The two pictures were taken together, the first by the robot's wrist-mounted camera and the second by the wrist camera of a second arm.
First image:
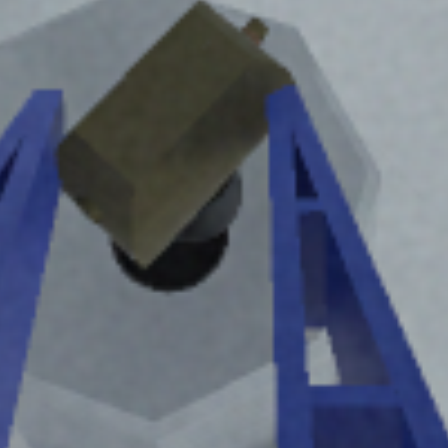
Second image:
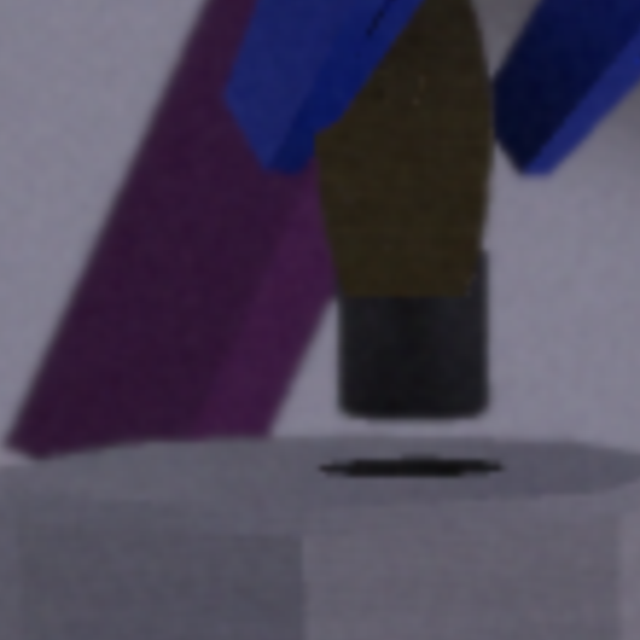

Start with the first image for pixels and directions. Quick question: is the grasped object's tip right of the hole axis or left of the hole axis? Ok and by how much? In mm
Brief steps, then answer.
Tip at [192, 193], hole at [169, 231]
Gap along the axis ≈ 4.0 mm
Pushed straight in, it lands at [194, 204]
Its miss has a component of 30.6 px right
Scale that way ≈ 8.02 px/mm
Offset = 30.6 / 8.02 = 3.8 mm
Final answer: right, 3.8 mm
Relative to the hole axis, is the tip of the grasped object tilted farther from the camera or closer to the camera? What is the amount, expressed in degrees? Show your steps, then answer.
If it were straight, the grasped object would be seen about 20° from end-on
It's seen about 18° from end-on
Its back end leans 20 - 18 = 2° closer to the camera, so its tip points farther from the camera
Final answer: farther, 2°
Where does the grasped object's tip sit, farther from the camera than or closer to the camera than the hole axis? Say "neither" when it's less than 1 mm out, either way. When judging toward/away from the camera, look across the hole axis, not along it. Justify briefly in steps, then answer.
The first image: tip at [192, 193], hole at [169, 231]
The second image: tip at [413, 412], hole at [411, 467]
Let g be the gap along the axis, d the offset away from the first image's camera, and s the offset to the right in the first image
s ≈ 3.8 mm
In the first image it looks 3.8 mm out along the axis: 0.32 g + 0.95 d - 0.03 s = 3.8
In the second image it looks 4.5 mm out along the axis: 0.99 g + 0.07 d + 0.08 s = 4.5
Solving: g = 4.0 mm, d = 2.8 mm
Final answer: farther
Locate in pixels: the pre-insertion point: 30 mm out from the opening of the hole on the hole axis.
[148, 142]
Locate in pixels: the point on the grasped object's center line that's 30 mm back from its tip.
[168, 108]
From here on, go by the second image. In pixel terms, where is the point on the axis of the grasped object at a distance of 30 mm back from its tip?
[410, 41]
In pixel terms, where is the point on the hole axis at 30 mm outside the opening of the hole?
[406, 87]
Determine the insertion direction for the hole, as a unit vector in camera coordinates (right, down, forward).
[0.02, 1.00, 0.05]
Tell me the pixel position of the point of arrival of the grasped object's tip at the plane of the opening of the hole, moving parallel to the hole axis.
[414, 461]
